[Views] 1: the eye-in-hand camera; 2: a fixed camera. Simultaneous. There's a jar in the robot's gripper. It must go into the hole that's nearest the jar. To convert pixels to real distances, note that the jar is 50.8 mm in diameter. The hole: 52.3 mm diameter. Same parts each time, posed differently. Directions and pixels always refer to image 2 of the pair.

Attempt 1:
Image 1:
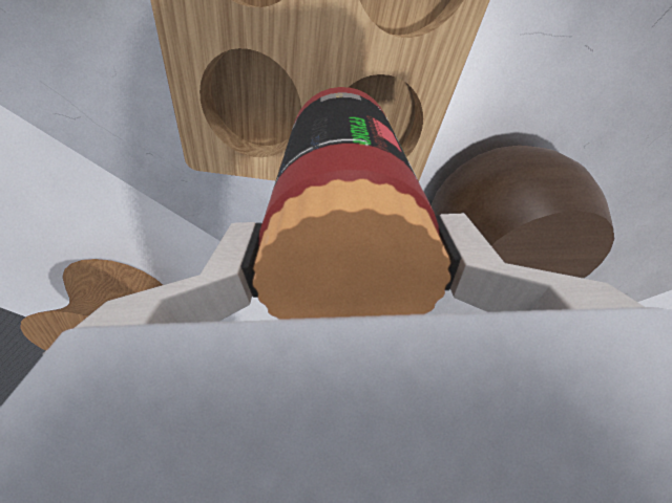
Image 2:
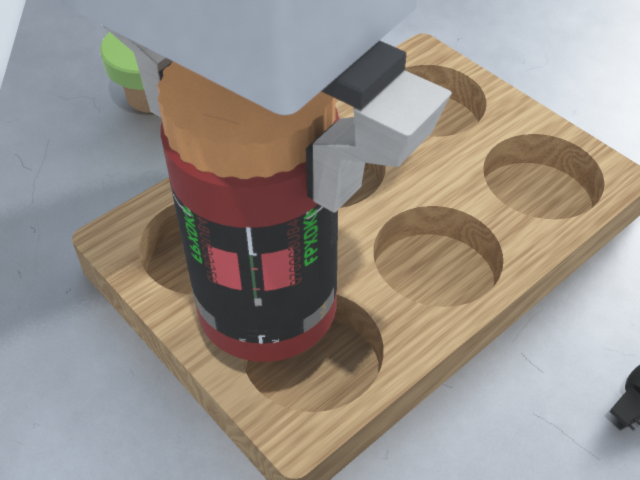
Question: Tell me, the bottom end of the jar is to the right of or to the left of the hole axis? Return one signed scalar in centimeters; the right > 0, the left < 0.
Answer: -1.59

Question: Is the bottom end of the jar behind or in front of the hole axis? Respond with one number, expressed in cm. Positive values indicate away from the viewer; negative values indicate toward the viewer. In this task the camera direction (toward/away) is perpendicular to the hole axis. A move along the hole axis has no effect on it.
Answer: 1.20

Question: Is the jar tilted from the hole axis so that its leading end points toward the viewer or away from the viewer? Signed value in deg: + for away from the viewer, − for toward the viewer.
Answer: 0

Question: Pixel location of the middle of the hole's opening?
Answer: (312, 348)

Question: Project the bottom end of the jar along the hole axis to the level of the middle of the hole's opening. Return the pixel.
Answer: (268, 323)

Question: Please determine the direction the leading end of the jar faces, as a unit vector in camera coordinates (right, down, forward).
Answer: [0.01, 0.65, 0.76]

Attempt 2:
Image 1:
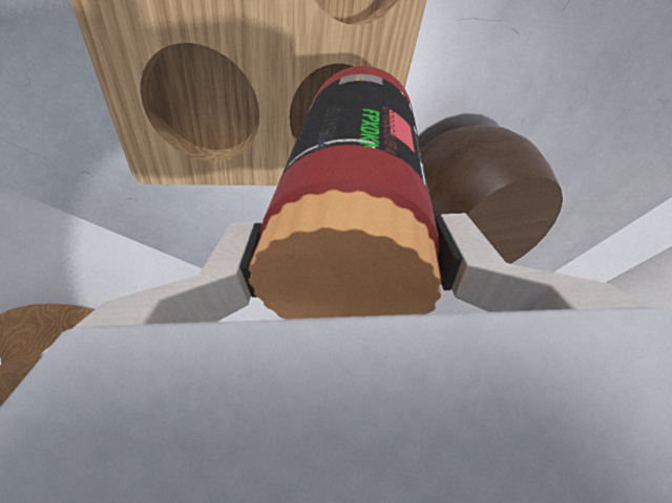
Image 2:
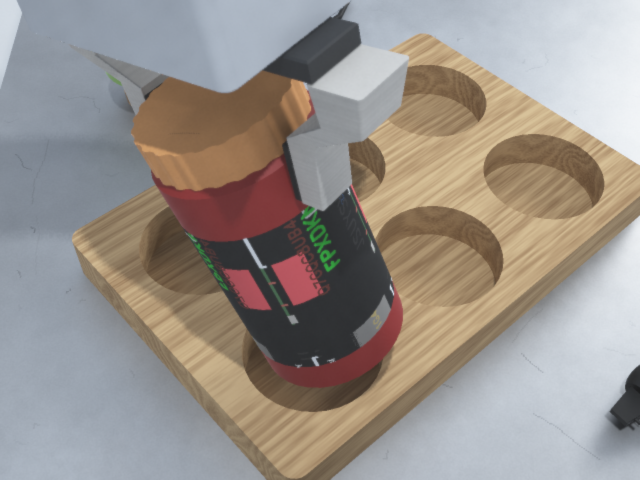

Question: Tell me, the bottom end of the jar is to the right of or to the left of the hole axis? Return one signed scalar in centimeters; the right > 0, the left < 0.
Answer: 0.78

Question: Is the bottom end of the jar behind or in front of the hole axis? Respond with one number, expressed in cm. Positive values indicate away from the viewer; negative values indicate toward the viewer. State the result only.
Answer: -0.33

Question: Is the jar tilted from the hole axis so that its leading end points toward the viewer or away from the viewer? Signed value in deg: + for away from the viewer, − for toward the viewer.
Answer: -7

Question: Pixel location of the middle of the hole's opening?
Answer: (312, 348)

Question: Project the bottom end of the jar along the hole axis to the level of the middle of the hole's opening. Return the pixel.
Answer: (333, 355)

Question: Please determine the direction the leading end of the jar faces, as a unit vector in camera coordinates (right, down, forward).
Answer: [0.34, 0.69, 0.64]

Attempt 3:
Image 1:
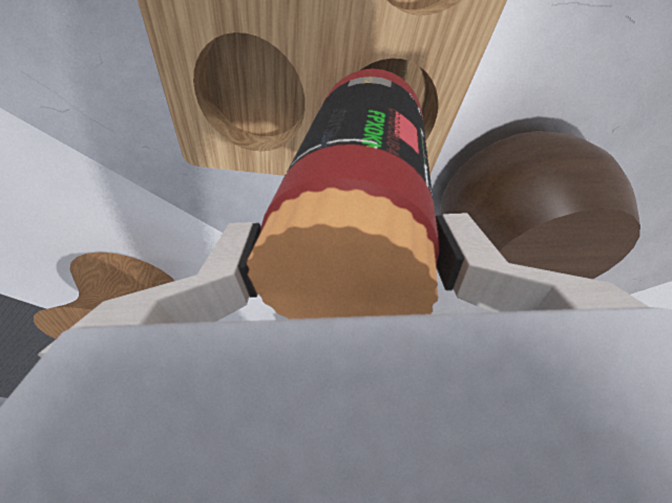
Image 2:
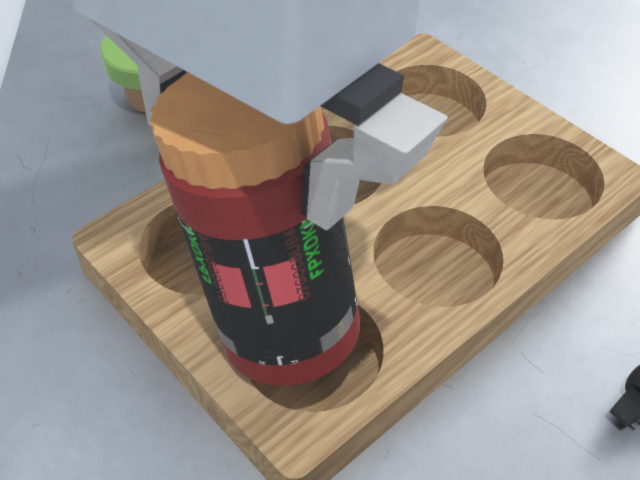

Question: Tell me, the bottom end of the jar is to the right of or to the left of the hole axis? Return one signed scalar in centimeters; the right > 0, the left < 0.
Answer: -0.74

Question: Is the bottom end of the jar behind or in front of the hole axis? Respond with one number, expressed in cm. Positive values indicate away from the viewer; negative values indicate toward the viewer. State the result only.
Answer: 0.45

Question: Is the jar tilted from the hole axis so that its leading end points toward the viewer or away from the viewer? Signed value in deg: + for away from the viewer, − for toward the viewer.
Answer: -6

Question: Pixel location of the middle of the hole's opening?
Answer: (312, 348)

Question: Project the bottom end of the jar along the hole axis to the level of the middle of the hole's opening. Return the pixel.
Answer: (292, 338)

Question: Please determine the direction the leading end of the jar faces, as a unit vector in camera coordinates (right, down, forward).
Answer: [0.14, 0.71, 0.69]

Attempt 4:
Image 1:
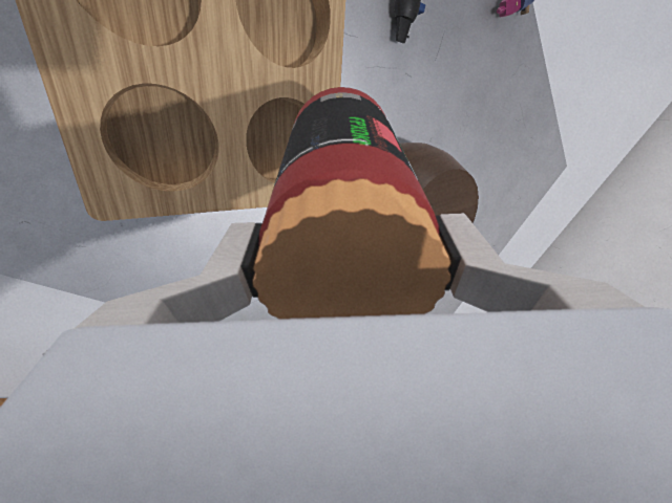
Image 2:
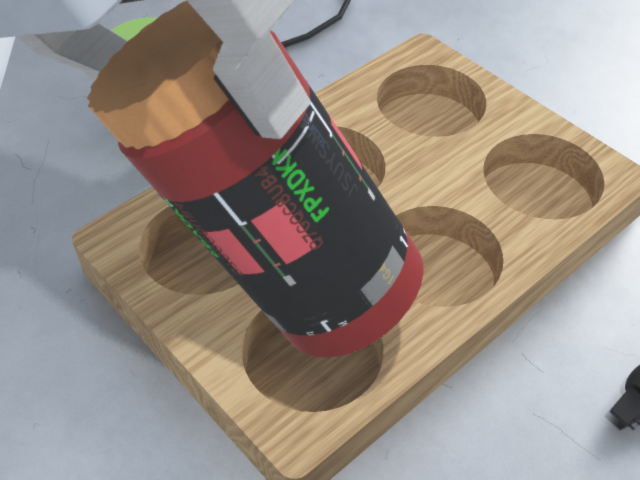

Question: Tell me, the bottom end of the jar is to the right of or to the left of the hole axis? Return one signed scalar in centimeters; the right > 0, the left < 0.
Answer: 1.40

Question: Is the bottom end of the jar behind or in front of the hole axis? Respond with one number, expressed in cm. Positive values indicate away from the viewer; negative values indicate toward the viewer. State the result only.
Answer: -0.64

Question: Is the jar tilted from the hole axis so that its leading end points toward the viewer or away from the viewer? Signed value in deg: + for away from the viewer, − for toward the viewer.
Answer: -8

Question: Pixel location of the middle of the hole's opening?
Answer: (312, 348)

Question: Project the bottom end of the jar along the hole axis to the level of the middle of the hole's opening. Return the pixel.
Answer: (350, 364)

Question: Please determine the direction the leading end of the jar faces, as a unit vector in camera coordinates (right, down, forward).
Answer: [0.50, 0.65, 0.57]

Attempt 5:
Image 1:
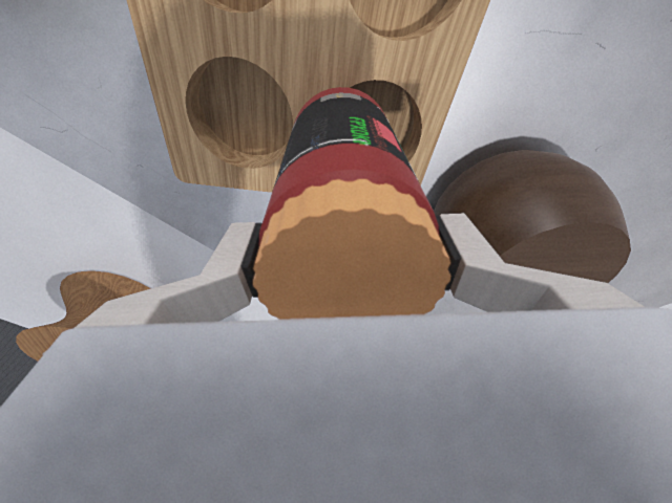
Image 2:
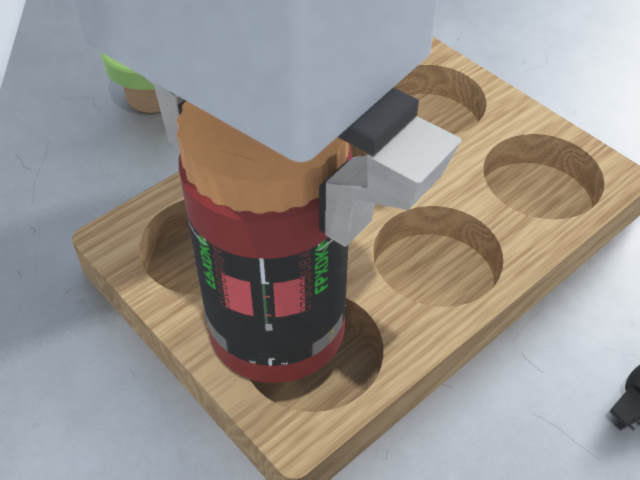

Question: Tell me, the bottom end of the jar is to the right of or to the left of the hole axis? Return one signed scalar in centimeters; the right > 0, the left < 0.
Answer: -1.29

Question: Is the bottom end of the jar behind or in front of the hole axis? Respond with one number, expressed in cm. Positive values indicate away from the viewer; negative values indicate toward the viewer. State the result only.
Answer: 1.00

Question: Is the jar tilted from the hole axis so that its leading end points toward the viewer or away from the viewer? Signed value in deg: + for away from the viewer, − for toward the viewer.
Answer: 0

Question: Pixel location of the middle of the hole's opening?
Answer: (312, 348)

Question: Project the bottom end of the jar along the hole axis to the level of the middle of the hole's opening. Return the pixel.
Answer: (277, 327)

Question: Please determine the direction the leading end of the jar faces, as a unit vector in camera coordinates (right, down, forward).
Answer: [0.00, 0.64, 0.77]
